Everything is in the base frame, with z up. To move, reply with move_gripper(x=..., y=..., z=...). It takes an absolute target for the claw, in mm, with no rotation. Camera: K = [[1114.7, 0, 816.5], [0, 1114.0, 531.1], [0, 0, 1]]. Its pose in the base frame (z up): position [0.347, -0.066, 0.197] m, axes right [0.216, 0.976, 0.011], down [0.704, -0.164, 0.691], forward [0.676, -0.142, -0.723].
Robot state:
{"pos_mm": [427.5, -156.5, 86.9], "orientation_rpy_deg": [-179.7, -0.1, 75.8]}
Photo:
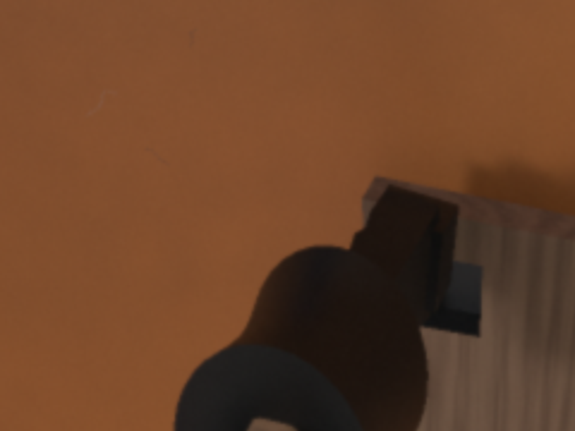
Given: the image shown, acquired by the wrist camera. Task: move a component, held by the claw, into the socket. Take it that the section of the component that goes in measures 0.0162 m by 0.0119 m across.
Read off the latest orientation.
[-179.7, -0.1, 75.8]
